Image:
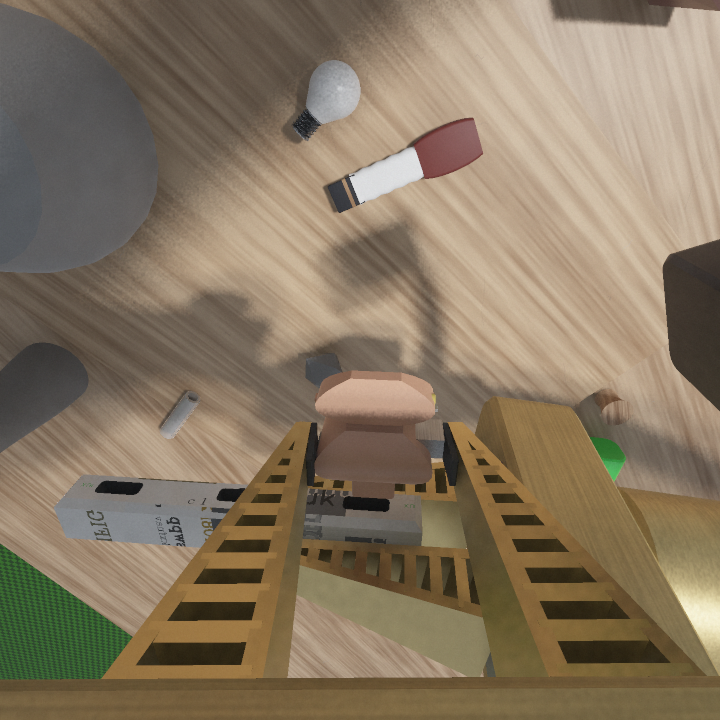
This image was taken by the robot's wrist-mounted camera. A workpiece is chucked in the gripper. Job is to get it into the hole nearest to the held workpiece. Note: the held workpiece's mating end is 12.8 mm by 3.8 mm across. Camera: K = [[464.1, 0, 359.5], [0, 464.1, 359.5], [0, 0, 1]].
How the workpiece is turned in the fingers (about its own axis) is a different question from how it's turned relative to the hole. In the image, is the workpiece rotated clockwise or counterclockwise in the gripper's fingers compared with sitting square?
clockwise

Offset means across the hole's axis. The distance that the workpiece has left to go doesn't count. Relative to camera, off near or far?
Near

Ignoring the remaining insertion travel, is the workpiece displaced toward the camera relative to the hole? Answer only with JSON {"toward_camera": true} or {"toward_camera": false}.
{"toward_camera": true}

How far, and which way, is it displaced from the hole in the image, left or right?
2.1 mm right
